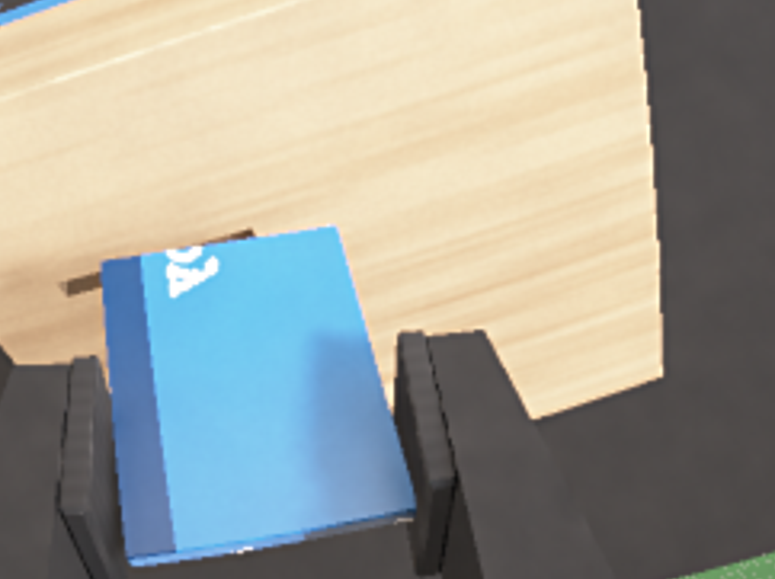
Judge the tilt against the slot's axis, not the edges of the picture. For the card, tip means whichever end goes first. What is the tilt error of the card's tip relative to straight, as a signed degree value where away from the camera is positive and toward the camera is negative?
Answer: -4°
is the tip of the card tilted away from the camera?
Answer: no
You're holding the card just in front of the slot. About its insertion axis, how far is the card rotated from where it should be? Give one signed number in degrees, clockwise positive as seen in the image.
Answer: +15°
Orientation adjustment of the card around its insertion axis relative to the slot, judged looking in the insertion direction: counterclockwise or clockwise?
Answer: counterclockwise
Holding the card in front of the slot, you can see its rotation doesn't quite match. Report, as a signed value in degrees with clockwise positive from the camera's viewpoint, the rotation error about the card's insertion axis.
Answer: +15 degrees
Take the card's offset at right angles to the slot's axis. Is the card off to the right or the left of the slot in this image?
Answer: The right
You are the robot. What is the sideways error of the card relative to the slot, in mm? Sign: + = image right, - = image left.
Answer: +6.9 mm
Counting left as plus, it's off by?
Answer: -6.9 mm
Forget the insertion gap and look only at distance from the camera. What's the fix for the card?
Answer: Move it away from the camera.
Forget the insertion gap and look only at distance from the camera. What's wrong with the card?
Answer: Too close to the camera.
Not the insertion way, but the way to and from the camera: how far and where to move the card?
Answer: 12.1 mm farther from the camera
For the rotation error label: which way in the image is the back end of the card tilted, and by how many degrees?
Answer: Right, 5°
